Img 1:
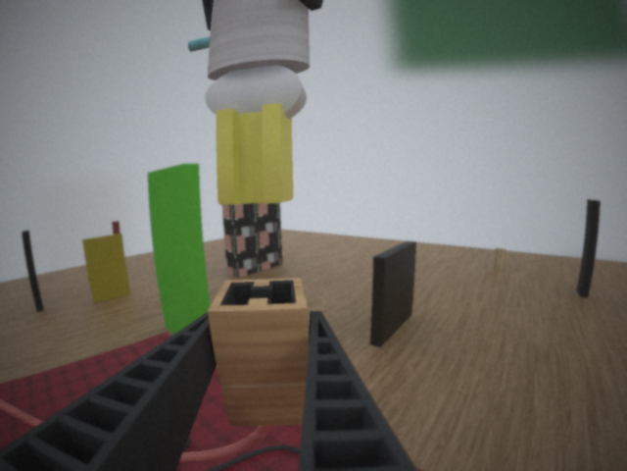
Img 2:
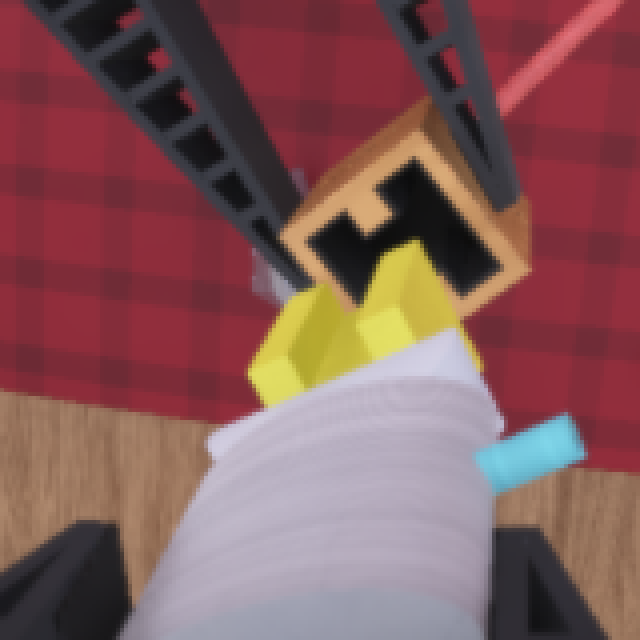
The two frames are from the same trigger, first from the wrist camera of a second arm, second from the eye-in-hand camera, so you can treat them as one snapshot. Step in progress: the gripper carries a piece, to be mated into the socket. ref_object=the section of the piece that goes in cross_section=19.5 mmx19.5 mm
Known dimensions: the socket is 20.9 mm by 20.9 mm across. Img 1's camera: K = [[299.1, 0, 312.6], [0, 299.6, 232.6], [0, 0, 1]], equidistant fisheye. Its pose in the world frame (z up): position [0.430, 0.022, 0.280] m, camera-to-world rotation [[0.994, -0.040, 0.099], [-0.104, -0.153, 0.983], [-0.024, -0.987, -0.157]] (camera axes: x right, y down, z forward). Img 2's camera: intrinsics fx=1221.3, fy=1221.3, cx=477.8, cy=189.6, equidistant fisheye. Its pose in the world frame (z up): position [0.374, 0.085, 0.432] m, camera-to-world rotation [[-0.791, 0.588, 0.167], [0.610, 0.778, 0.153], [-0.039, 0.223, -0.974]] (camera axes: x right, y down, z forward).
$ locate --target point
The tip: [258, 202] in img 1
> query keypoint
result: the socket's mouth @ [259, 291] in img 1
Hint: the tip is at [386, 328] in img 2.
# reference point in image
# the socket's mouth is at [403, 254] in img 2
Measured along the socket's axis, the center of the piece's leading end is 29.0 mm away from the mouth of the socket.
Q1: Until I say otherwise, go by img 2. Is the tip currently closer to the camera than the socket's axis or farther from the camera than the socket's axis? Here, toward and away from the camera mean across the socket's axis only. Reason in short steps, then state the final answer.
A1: Img 2: tip at [386, 328], socket at [403, 254]
Img 1: tip at [258, 202], socket at [259, 291]
Let g be the gap along the axis, d the offset away from img 2's camera, and s the offset to the right in img 2
s ≈ 1.1 mm
In img 2 it looks 10.4 mm out along the axis: 0.29 g + 0.96 d - 0.01 s = 10.4
In img 1 it looks 27.9 mm out along the axis: 0.94 g + 0.16 d + 0.29 s = 27.9
Solving: g = 29.0 mm, d = 2.1 mm
Answer: farther
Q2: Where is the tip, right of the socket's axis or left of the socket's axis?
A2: right
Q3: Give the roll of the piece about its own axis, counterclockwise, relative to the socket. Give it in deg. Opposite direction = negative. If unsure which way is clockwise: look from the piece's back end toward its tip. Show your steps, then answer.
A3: Across its tip, its midline runs from [327, 355] to [447, 301]
Matched to the socket, that would run from [335, 366] to [439, 290]
So it's rolled about 12° clockwise
Answer: -12
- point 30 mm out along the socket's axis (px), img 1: [254, 199]
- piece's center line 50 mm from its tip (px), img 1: [257, 54]
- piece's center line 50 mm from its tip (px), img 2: [332, 498]
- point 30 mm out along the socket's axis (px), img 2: [382, 316]
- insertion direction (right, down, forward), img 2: [0.04, -0.23, 0.97]
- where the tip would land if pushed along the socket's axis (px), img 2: [406, 267]
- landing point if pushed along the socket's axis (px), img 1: [263, 289]
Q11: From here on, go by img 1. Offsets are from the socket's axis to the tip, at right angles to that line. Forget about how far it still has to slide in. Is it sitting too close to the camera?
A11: No
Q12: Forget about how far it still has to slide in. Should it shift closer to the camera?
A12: Yes
